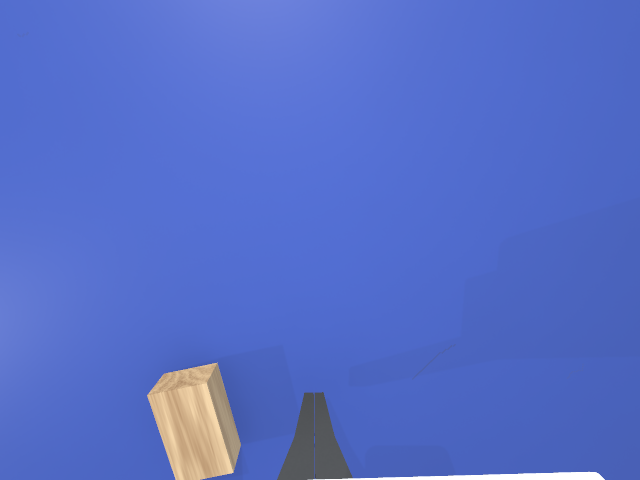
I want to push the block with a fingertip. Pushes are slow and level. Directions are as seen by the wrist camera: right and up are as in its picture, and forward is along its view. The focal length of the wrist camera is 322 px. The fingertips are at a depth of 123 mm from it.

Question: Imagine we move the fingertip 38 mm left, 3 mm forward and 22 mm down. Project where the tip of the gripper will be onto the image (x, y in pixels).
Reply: [216, 452]

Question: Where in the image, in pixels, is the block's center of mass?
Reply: [197, 421]

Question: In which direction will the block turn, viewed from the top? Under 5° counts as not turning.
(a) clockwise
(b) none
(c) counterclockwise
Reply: a
